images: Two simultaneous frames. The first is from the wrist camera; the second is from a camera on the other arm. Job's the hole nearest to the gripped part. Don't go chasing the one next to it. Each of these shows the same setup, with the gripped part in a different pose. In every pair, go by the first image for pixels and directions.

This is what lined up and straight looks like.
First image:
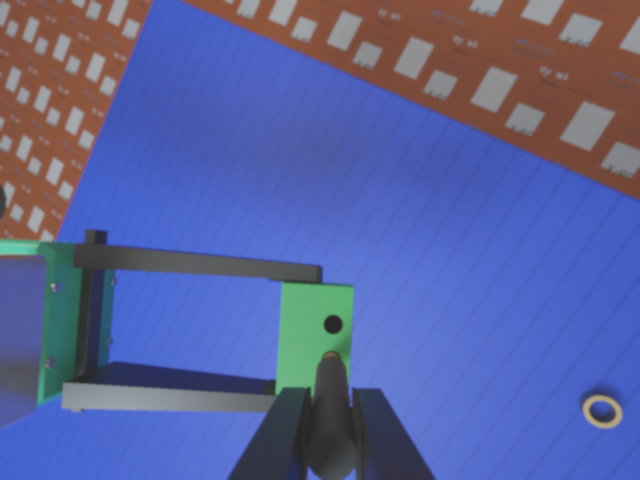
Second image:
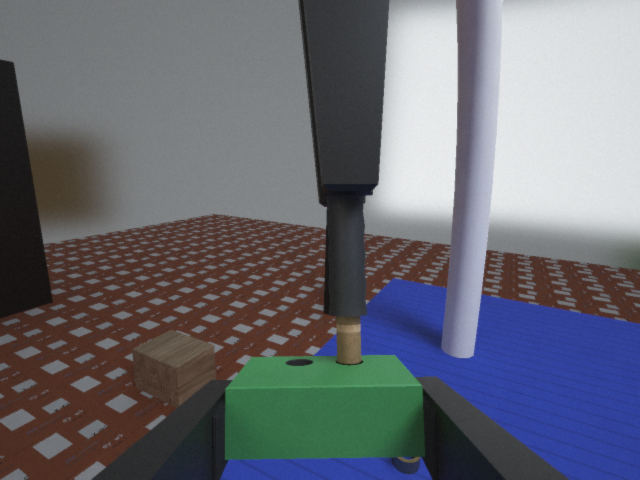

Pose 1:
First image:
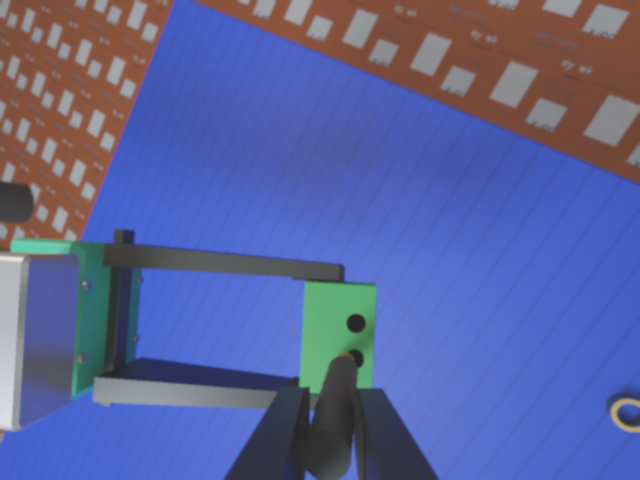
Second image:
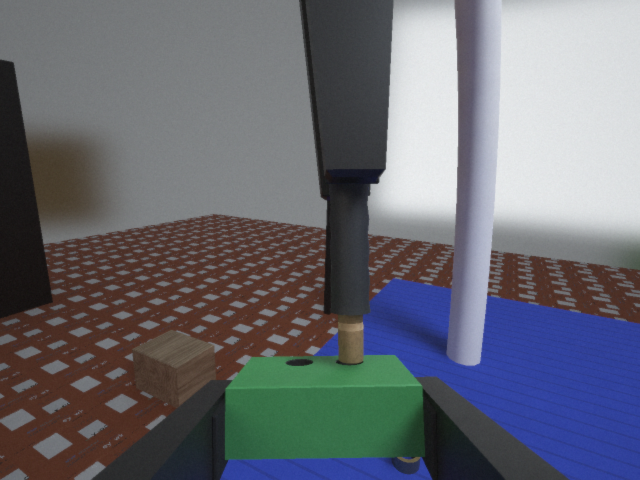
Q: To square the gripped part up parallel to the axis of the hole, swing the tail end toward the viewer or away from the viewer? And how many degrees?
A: 0 deg
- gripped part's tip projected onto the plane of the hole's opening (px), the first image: (345, 359)
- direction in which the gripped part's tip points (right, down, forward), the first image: [0.13, 0.03, 0.99]
